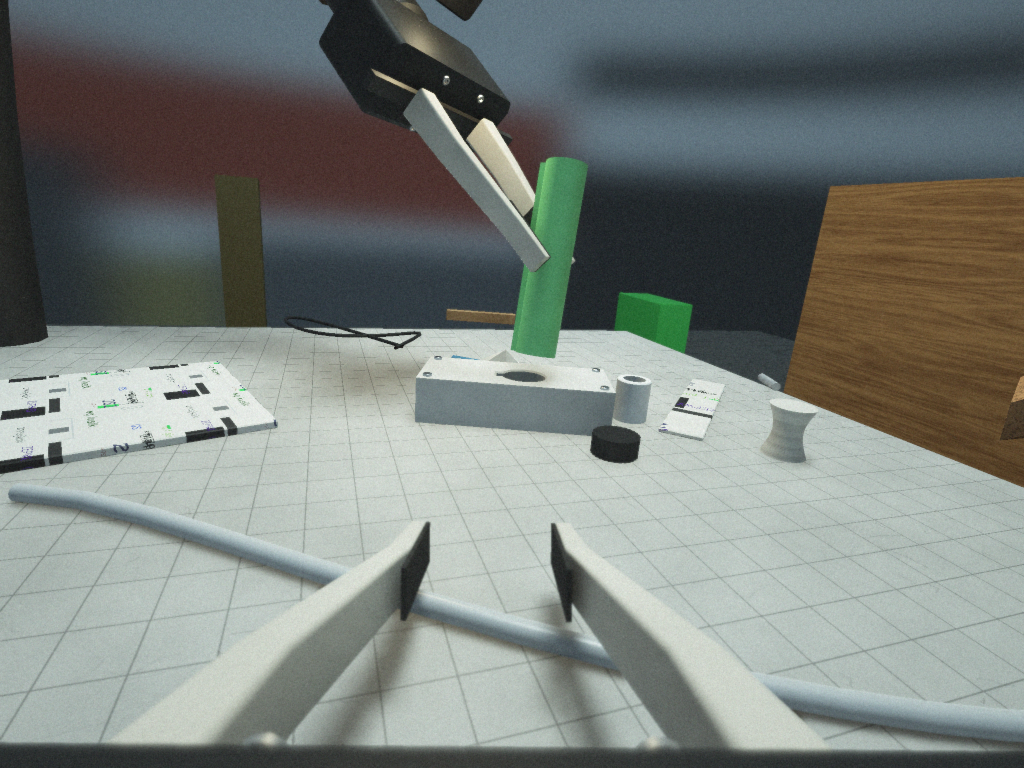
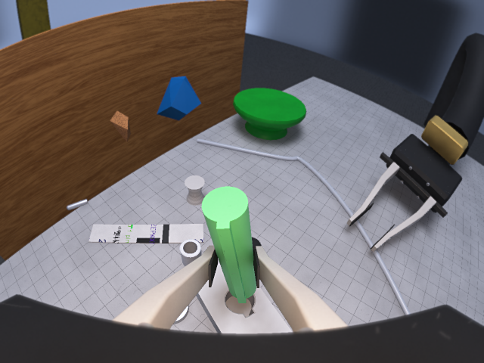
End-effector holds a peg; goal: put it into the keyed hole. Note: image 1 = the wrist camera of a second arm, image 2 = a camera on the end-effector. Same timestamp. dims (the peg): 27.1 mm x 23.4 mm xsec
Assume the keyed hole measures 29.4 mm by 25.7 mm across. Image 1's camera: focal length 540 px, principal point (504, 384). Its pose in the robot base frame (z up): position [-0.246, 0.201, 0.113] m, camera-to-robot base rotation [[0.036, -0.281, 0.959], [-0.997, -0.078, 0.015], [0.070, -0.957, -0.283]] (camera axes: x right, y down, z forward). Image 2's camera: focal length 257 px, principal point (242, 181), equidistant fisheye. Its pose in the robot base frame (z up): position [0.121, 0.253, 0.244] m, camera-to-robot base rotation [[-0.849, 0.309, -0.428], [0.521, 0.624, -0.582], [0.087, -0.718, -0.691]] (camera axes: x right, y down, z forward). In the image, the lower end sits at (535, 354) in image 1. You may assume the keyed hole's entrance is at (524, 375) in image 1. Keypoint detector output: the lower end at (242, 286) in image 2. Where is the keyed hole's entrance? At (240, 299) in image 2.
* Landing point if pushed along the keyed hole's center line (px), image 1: (533, 378)
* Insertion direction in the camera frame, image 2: [-0.09, 0.72, 0.69]

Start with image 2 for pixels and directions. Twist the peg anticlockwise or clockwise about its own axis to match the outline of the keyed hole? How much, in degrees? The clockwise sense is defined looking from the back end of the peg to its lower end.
32.1° anticlockwise

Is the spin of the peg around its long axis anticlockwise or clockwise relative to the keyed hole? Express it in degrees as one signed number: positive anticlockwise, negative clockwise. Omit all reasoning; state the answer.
-32.1
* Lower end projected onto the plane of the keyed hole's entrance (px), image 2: (241, 292)
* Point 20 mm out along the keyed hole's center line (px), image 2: (242, 291)

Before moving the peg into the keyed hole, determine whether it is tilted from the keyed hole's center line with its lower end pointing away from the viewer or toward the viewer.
Away

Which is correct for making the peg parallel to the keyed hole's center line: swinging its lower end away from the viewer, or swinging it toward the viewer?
Toward

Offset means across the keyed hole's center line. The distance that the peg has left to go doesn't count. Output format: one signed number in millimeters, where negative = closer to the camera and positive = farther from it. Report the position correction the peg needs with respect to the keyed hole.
-7.0

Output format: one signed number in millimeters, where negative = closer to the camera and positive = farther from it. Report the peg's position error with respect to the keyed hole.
7.0
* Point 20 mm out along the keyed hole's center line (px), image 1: (526, 342)
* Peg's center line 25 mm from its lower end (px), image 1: (542, 311)

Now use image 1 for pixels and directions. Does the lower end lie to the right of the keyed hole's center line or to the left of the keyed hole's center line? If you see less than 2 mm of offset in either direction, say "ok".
Right

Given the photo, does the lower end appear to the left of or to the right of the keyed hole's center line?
Right

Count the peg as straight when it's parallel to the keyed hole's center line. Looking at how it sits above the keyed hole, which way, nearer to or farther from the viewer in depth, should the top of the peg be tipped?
Toward the viewer

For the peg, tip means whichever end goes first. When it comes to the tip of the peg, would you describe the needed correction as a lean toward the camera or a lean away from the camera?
Away
